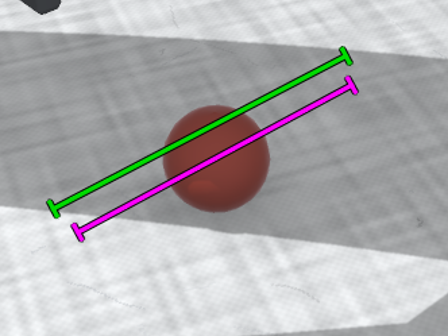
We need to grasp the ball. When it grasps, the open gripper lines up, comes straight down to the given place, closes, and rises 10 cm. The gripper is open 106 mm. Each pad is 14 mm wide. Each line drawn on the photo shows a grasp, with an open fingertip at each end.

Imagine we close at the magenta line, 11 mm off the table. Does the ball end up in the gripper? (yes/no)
yes
